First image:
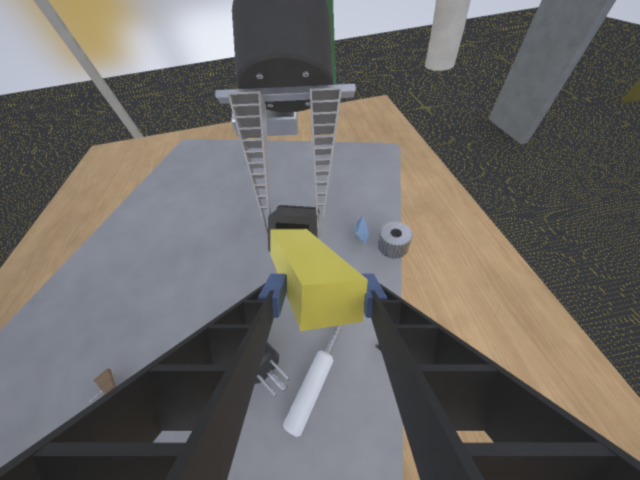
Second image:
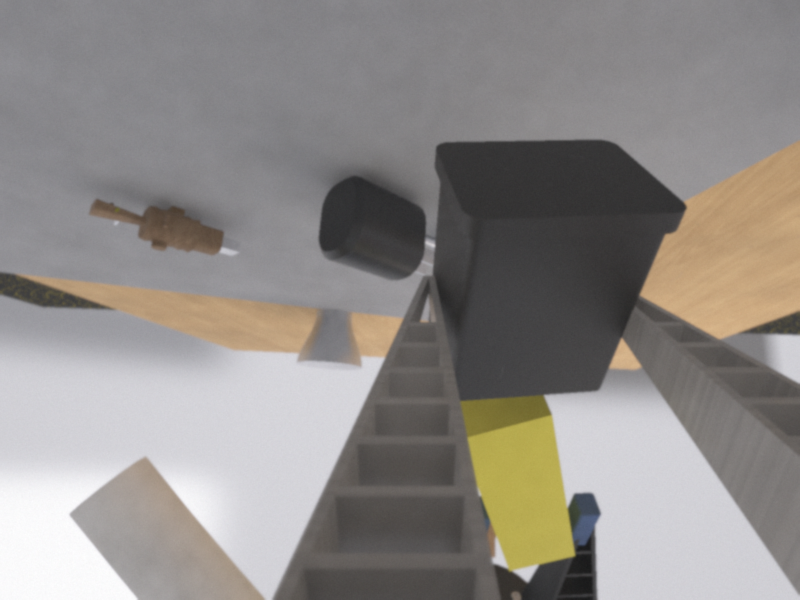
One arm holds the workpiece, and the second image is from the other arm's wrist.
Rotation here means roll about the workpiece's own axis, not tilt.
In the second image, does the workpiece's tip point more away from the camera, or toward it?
Toward
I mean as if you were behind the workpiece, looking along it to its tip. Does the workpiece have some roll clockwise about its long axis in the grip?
Yes
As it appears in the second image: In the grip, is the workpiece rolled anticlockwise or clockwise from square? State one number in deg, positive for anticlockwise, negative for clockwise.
+3
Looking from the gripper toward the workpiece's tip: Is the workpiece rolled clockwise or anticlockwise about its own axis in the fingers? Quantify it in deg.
3° clockwise
